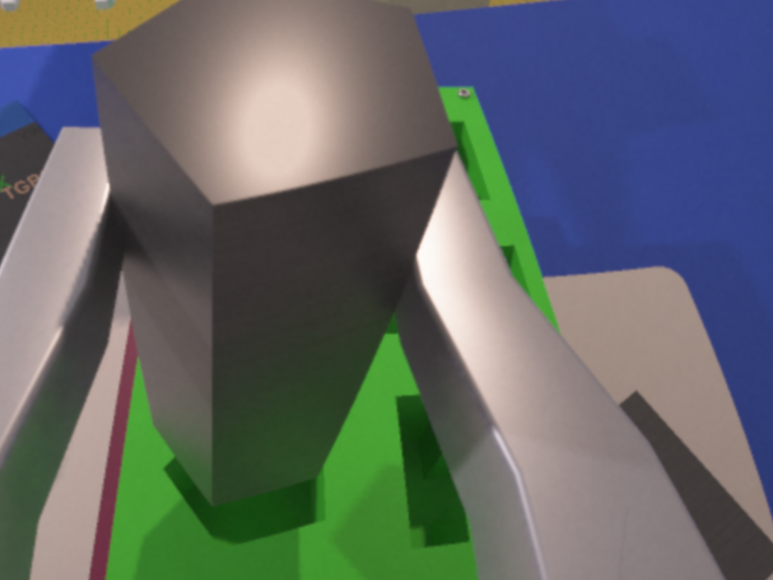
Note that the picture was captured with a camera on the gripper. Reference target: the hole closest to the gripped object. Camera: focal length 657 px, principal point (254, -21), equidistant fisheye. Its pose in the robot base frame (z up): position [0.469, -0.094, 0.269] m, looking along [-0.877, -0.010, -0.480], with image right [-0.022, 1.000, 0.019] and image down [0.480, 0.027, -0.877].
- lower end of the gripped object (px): (243, 429)
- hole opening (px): (251, 473)
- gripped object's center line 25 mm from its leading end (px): (248, 386)
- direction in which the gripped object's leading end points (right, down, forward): [-0.05, 0.86, 0.51]
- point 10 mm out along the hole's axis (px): (252, 461)
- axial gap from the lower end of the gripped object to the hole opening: 24 mm
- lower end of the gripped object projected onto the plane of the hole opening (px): (242, 464)
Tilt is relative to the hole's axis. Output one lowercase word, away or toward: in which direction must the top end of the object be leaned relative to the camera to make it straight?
away
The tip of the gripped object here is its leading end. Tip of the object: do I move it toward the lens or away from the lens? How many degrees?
Toward the lens, 2.1°
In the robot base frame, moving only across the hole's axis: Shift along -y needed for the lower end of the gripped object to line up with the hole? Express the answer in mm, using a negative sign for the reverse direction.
-2
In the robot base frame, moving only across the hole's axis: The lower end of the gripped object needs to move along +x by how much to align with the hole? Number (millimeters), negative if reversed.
3
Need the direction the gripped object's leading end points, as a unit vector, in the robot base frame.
[-0.04, -0.03, -1.00]
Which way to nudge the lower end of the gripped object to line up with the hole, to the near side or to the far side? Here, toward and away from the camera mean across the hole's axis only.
near side
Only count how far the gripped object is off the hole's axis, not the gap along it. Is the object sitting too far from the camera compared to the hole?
Yes
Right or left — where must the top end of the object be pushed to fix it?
It must be pushed to the left.
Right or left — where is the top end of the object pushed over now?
It is pushed over to the right.
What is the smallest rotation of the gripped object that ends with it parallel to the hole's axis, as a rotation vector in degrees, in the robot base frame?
[2, -2, 0]
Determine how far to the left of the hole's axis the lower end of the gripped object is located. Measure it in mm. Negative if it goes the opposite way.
2
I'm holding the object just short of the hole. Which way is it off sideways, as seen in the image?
Left.
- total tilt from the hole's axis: 2.8°
